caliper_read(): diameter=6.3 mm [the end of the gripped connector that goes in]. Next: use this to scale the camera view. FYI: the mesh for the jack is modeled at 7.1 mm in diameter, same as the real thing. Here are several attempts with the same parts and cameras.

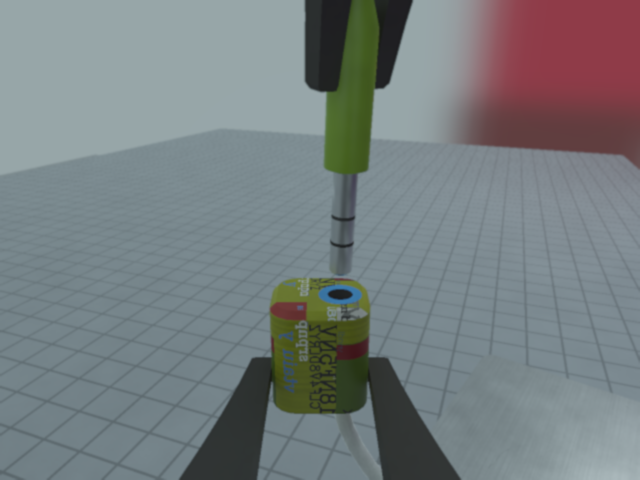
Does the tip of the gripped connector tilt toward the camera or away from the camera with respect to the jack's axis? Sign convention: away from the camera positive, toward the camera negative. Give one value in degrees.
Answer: 5

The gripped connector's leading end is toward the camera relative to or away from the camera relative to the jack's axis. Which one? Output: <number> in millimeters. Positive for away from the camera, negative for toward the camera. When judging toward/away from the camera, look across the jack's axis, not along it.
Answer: 0.3

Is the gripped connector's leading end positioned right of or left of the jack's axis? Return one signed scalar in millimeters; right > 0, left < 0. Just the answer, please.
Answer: -0.1

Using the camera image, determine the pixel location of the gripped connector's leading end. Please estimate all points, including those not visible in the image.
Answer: (340, 272)

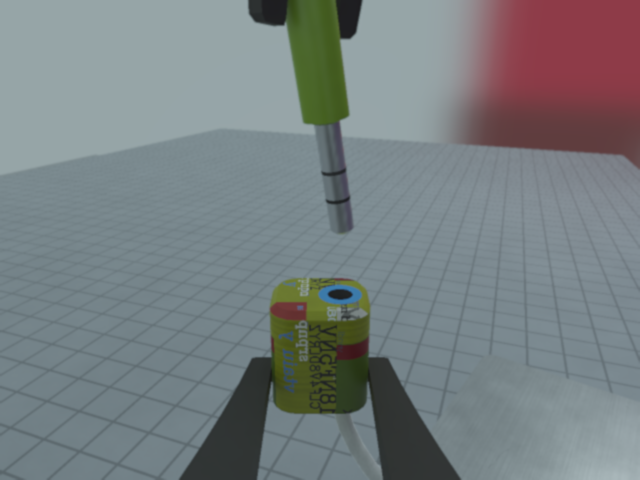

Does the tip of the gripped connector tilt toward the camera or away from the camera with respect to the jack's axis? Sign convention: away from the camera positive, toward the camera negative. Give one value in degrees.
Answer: 7

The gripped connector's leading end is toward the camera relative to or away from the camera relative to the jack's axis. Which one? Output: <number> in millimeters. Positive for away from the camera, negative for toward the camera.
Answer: -1.7

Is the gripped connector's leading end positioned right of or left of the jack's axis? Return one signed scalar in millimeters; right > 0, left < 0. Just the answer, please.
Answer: 0.4

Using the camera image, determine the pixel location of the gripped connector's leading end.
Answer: (342, 230)

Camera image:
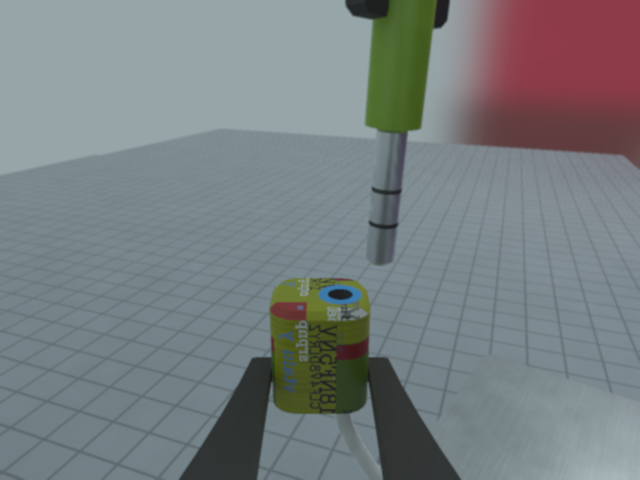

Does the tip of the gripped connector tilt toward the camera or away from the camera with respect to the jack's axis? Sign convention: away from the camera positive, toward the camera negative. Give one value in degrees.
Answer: 2

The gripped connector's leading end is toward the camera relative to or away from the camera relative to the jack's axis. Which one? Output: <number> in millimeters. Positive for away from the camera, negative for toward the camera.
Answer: -22.6

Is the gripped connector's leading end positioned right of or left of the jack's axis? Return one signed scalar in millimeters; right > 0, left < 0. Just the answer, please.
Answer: 9.5

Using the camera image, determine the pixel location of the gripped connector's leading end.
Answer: (379, 261)

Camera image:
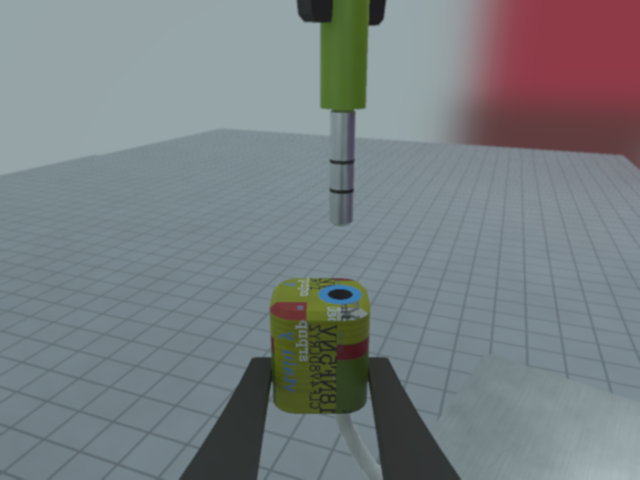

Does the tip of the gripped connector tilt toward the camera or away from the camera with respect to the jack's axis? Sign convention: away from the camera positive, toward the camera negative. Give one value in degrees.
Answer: 0

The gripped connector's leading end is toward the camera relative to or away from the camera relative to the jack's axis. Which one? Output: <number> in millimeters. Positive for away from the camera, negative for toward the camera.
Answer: 0.0

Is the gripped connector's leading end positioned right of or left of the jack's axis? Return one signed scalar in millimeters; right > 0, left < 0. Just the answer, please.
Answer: 0.0

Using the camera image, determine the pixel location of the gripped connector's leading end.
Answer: (341, 223)
